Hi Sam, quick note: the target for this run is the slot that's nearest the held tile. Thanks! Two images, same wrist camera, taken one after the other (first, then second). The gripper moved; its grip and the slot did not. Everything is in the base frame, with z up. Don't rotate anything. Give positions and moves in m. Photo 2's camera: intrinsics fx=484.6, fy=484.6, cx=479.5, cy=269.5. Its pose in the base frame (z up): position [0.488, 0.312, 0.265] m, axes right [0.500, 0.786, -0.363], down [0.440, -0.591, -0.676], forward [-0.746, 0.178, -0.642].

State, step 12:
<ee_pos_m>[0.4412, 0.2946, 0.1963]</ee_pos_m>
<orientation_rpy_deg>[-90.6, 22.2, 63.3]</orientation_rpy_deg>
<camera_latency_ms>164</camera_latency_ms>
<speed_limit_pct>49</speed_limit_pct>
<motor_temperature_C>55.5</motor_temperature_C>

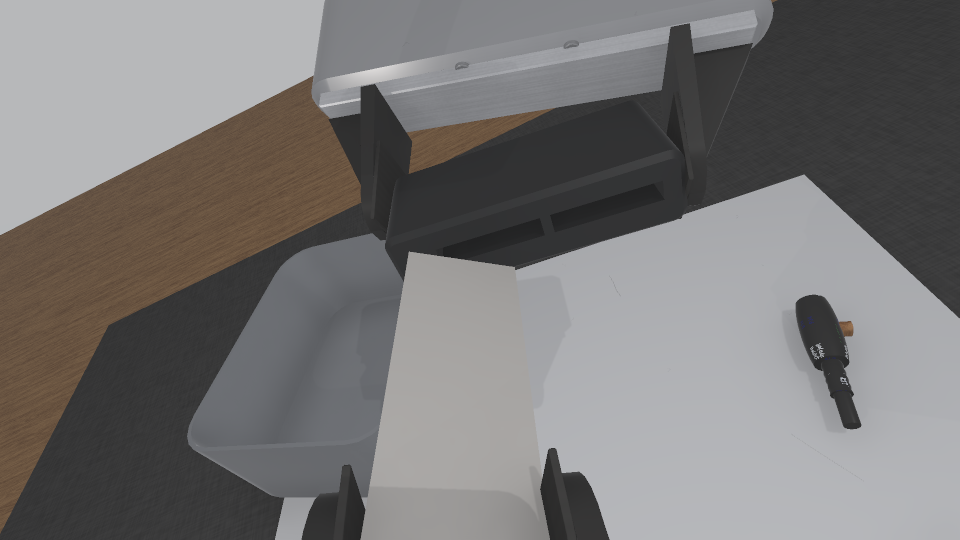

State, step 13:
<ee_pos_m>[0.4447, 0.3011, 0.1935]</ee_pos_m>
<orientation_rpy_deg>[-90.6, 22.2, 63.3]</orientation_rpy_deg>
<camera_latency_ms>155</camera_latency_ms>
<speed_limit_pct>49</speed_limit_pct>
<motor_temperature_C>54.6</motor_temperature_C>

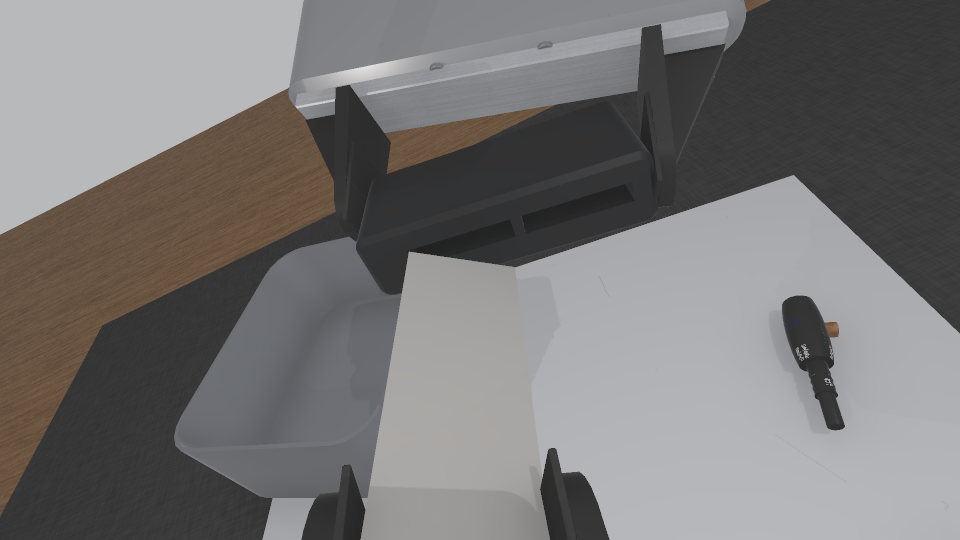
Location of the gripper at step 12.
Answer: [0.4412, 0.2946, 0.1963]
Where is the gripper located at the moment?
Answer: [0.4447, 0.3011, 0.1935]
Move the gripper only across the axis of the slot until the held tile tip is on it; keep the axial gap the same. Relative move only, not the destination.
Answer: [0.0001, 0.0001, 0.0000]
